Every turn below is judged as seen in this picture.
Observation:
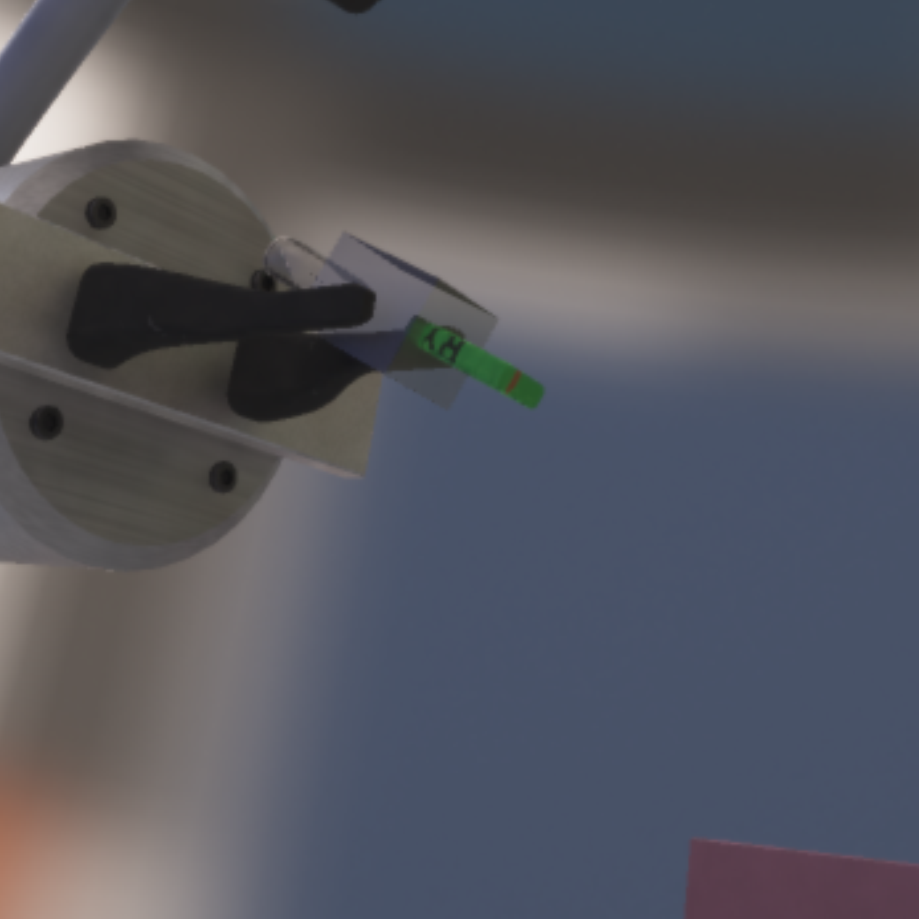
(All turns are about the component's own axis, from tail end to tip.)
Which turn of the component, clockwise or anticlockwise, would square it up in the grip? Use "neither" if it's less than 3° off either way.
anticlockwise
